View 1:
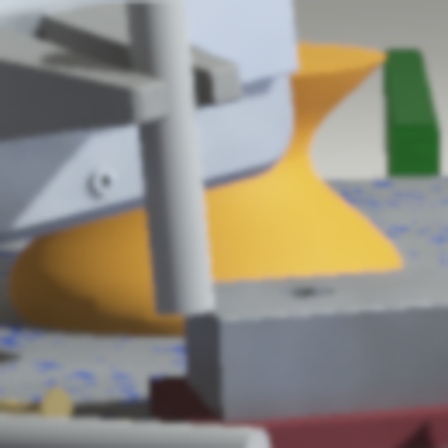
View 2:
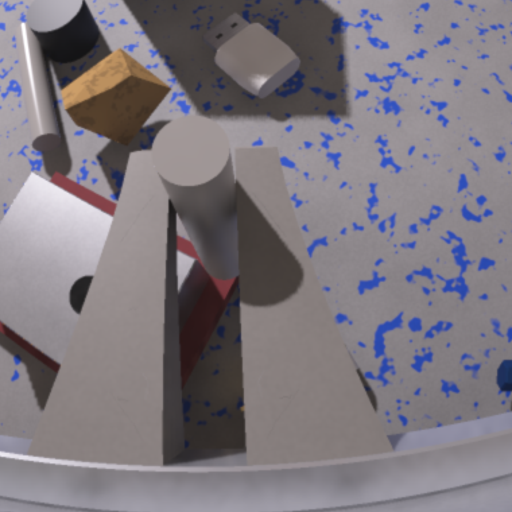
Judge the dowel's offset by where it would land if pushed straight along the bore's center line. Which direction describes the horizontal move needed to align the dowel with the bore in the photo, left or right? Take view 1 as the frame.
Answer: Right
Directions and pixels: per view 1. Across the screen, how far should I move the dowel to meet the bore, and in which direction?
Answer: 19.8 mm to the right
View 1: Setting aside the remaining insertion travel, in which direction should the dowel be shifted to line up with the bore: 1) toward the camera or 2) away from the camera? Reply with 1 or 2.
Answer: 2
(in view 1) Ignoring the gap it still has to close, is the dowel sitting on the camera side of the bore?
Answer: Yes
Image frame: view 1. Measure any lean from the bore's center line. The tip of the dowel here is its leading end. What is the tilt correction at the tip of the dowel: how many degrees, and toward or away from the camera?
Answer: 2° toward the camera
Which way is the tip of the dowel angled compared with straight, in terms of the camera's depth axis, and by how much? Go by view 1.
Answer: Away from the camera, 2°
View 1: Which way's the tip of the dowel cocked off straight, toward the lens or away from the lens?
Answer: Away
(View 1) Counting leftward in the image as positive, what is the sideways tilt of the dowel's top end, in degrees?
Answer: 3°
